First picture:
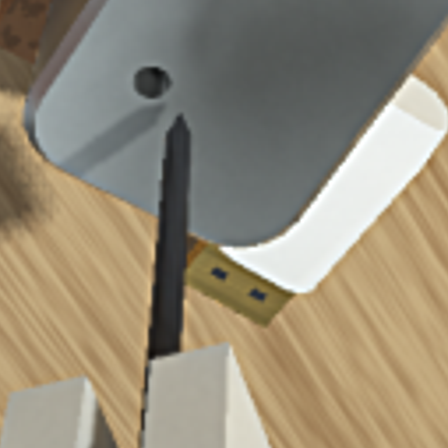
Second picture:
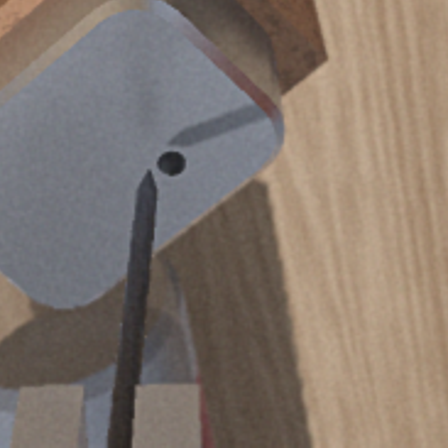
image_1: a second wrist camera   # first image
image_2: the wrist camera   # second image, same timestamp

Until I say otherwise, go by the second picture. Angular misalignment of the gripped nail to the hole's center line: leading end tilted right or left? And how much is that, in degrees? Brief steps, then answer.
Leading end at (149, 170)
30 mm back along its center line: (122, 423)
If it were straight, that would be at (134, 410)
The difference has a component of 10.9 px left
At about 13.13 px/mm, that's 10.9 / 13.13 = 0.8 mm
Its tail end leans asin(0.8 / 30) = 2° that way, so its leading end points right
Answer: 2° right
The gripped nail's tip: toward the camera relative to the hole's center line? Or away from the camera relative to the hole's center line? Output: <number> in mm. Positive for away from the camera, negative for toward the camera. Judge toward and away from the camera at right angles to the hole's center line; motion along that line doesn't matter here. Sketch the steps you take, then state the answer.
The second picture: leading end at (149, 170), hole at (171, 163)
The first picture: leading end at (180, 114), hole at (151, 82)
Let g be the gap along the axis, d the offset away from the second picture's camera, and s the offset to the right in the second picture
s ≈ -2.3 mm
In the second picture it looks 0.7 mm out along the axis: 0.58 g + 0.81 d + 0.01 s = 0.7
In the first picture it looks 2.2 mm out along the axis: 0.59 g - 0.76 d + 0.28 s = 2.2
Solving: g = 3.1 mm, d = -1.3 mm
Answer: -1.3
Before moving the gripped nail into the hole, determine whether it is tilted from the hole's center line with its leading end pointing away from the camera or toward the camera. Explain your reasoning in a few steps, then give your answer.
Leading end at (149, 170)
30 mm back along its center line: (122, 423)
If it were straight, that would be at (134, 410)
The difference has a component of 14.0 px away from the camera
At about 10.06 px/mm, that's 14.0 / 10.06 = 1.4 mm
Its tail end leans asin(1.4 / 30) = 3° that way, so its leading end points toward the camera
Answer: toward
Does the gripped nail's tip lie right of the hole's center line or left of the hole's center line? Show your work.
Leading end at (149, 170), hole at (171, 163)
Gap along the axis ≈ 3.1 mm
Pushed straight in, it lands at (150, 152)
Its miss has a component of 21.8 px left
Scale that way ≈ 9.55 px/mm
Offset = 21.8 / 9.55 = 2.3 mm
Answer: left
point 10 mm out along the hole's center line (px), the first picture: (141, 163)
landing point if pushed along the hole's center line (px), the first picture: (182, 90)
